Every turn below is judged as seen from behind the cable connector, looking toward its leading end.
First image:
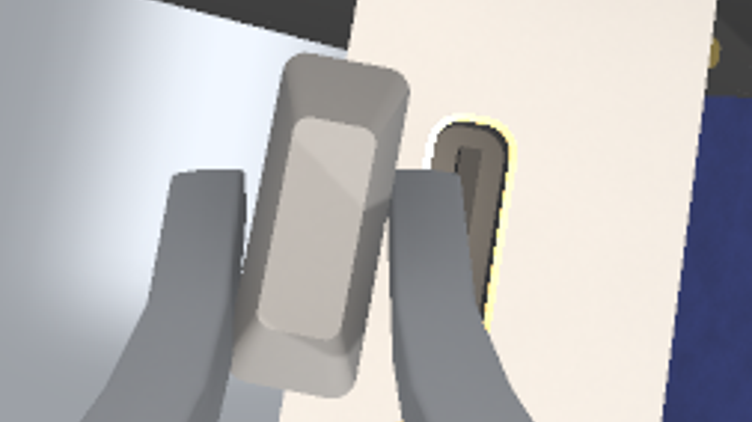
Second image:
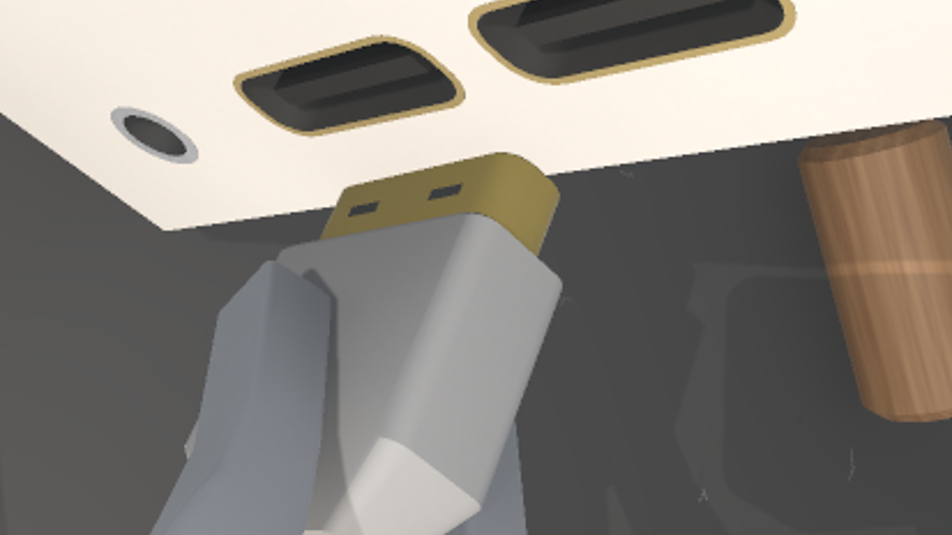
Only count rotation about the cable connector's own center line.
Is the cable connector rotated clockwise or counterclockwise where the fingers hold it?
Clockwise

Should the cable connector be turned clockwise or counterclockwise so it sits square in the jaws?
Counterclockwise

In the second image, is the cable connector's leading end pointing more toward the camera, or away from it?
Away
